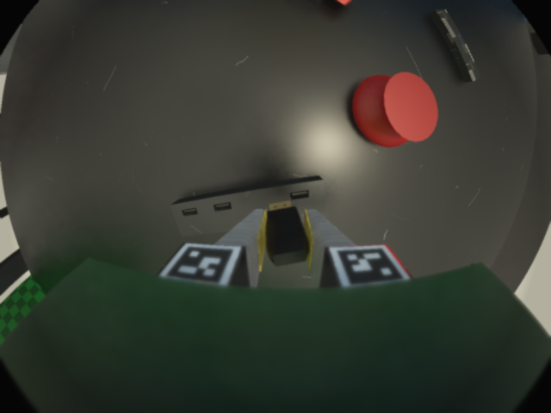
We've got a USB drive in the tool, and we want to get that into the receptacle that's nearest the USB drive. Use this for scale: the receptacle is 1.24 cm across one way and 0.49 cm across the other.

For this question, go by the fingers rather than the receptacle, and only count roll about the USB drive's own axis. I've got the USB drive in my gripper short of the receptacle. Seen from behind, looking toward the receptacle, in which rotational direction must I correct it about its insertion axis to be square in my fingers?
Clockwise
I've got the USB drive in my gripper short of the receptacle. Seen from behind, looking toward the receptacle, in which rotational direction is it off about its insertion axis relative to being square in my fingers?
Counter-clockwise
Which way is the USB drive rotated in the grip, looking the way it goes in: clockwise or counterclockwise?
counterclockwise
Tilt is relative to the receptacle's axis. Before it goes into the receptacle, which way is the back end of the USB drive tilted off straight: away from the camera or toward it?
The back end is tilted 3° away from the camera.
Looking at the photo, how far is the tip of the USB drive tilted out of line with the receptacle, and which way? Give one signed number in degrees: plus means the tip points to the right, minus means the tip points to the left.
-4°
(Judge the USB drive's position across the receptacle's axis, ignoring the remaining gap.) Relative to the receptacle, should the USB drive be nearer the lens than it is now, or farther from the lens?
Nearer
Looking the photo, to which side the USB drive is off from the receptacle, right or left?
Left
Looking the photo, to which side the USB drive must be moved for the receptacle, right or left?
Right
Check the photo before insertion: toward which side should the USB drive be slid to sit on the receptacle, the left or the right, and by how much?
The right, 12.8 mm
